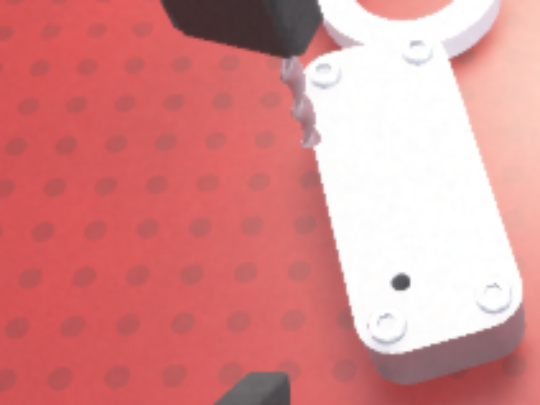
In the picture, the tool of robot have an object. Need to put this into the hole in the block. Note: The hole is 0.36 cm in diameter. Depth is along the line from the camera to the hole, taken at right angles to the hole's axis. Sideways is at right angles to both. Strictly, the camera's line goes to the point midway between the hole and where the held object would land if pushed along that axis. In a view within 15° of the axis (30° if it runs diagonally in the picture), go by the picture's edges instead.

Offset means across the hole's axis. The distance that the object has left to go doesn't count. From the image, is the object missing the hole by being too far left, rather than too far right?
Yes
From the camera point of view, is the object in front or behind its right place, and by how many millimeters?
Behind, 4.6 mm
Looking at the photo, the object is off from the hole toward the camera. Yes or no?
No
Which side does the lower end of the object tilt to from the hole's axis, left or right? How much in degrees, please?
4 degrees left
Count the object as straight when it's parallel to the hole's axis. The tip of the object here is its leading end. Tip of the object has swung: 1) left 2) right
1
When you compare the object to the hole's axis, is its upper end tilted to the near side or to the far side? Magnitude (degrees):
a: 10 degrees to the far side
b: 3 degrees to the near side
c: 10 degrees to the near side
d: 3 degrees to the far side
b
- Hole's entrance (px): [400, 282]
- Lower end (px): [311, 142]
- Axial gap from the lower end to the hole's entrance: 41.2 mm
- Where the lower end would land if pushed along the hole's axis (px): [365, 271]
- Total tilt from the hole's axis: 5 degrees
